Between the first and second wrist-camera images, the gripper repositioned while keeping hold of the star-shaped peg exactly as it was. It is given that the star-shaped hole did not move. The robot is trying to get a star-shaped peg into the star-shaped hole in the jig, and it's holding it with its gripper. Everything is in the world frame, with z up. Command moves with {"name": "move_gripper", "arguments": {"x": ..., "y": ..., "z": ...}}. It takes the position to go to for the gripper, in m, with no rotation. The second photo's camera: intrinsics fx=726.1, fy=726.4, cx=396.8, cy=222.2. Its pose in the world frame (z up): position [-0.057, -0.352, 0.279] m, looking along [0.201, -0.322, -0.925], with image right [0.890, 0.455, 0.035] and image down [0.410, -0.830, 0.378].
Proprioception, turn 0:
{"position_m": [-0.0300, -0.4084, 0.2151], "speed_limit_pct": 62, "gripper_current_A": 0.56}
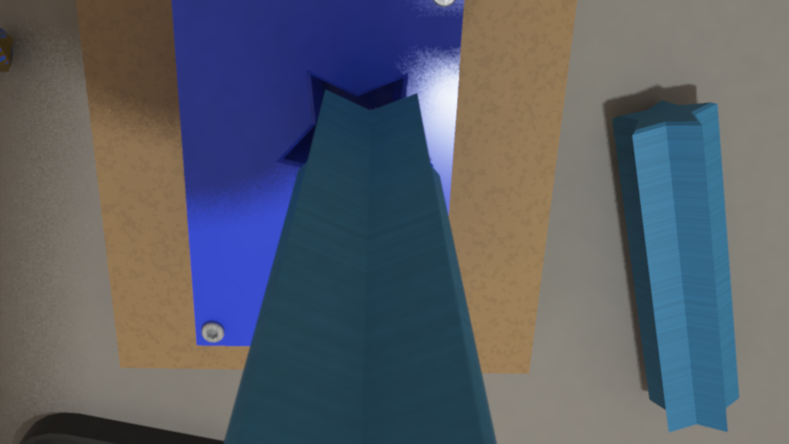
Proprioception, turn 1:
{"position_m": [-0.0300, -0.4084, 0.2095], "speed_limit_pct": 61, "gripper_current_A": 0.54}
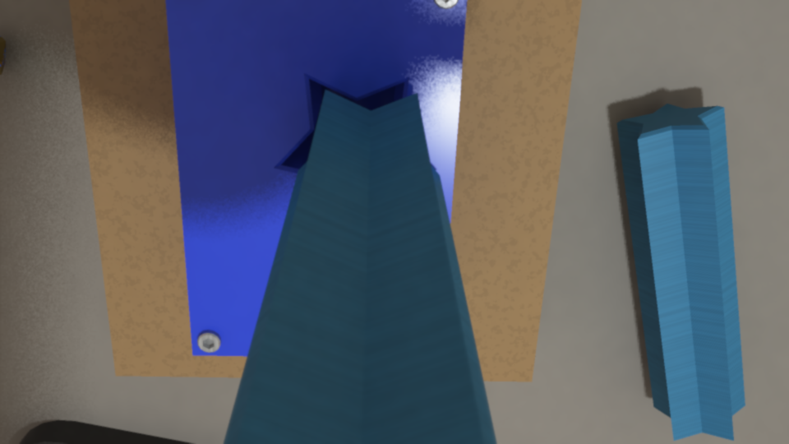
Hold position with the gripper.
{"name": "move_gripper", "arguments": {"x": -0.0300, "y": -0.4084, "z": 0.2095}}
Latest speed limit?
61%
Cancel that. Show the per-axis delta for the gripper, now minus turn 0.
[0.0000, 0.0000, -0.0056]
